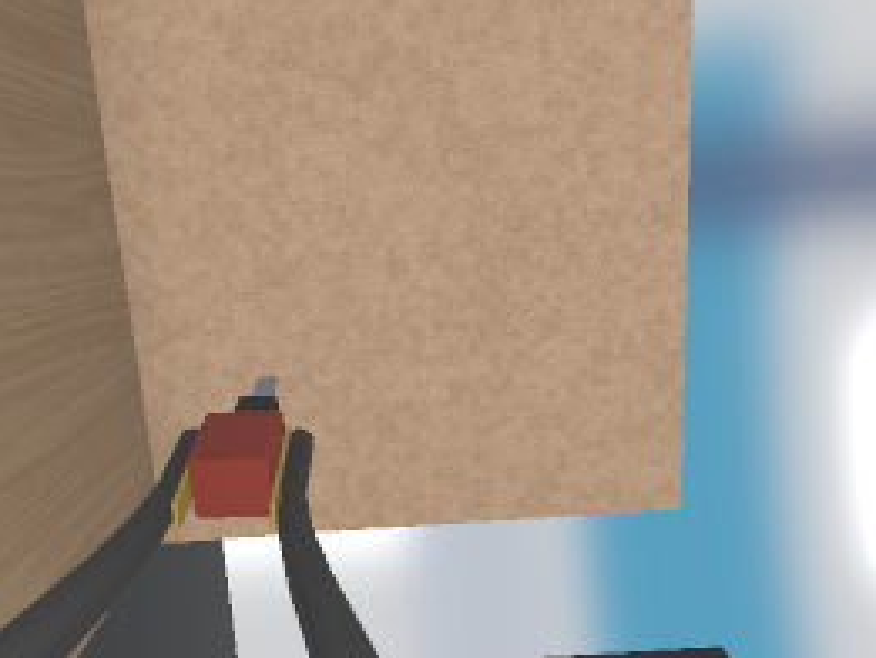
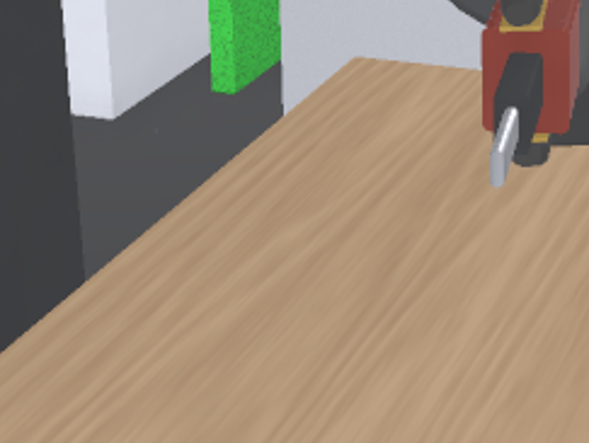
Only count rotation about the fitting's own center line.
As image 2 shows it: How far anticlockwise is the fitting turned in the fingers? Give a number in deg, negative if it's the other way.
-3.1
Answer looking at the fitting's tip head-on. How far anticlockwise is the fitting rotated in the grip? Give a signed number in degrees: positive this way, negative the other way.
-3.1
